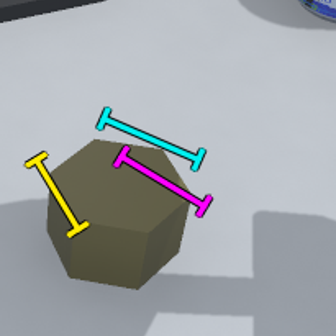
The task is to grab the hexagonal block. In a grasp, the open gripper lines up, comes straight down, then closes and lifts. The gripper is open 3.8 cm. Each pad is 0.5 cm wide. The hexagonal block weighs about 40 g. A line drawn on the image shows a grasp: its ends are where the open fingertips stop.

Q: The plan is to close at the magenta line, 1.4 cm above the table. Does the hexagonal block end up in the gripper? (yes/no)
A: no
